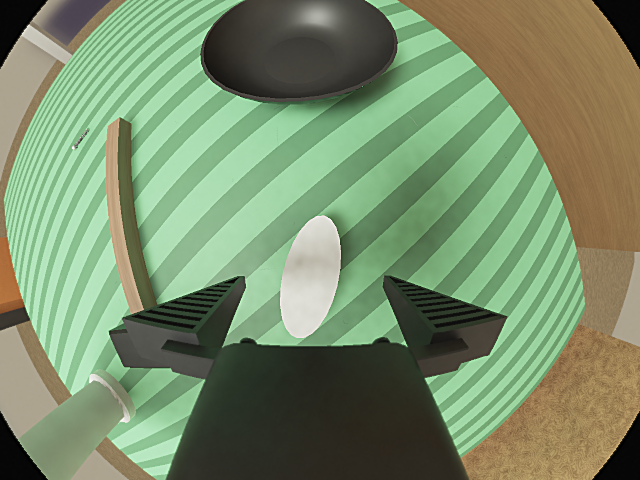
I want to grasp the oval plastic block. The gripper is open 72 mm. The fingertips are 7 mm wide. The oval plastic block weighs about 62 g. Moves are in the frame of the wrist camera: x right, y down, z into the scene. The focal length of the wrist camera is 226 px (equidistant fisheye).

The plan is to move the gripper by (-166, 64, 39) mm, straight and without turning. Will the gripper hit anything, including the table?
Yes

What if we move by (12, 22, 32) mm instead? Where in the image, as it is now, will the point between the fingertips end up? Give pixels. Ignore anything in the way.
(334, 305)

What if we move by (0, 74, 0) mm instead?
(315, 399)

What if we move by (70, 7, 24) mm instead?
(421, 283)

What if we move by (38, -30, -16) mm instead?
(397, 221)

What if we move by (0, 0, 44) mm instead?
(315, 270)

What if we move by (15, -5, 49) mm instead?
(336, 263)
